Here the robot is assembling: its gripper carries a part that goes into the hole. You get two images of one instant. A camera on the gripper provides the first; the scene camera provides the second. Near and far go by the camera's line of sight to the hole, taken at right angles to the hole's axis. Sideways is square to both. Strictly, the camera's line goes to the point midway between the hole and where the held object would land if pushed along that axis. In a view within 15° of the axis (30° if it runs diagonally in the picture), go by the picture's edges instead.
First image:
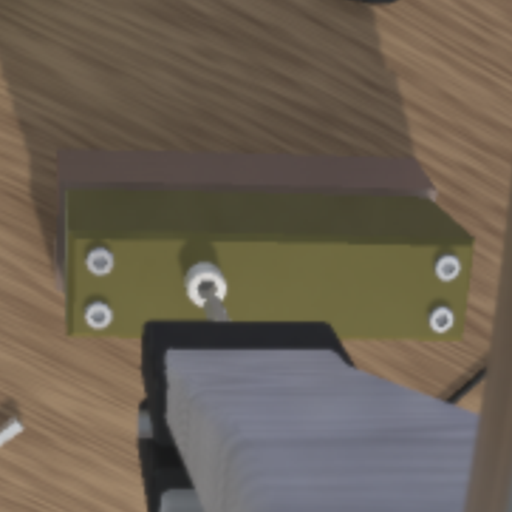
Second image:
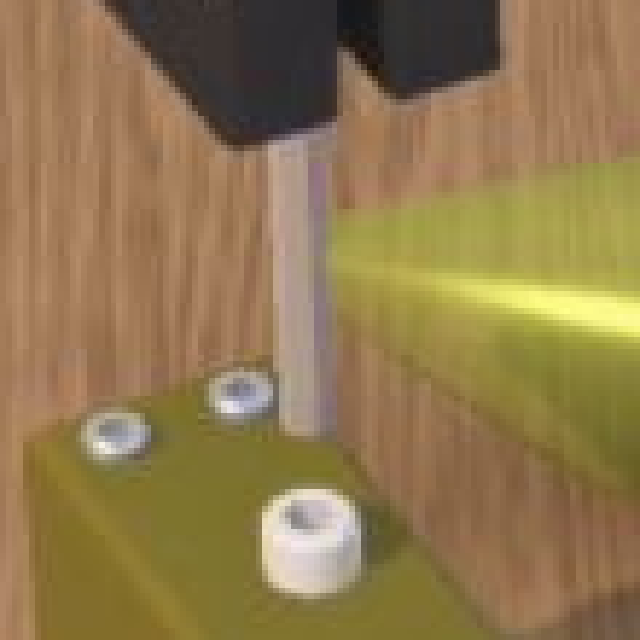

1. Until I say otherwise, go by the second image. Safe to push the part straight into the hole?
Yes. It's lined up and straight, so slide it straight in.
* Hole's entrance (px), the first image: [207, 289]
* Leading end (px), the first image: [212, 304]
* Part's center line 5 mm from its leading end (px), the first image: [217, 315]
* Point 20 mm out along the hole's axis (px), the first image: [222, 330]
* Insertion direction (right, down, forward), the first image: [0.01, -0.34, 0.94]
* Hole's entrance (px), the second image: [310, 515]
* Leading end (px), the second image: [306, 424]
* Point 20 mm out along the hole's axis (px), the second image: [301, 283]
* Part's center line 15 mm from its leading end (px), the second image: [299, 249]
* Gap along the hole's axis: 8 mm
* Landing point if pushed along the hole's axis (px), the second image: [309, 515]
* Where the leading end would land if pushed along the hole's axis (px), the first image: [206, 289]
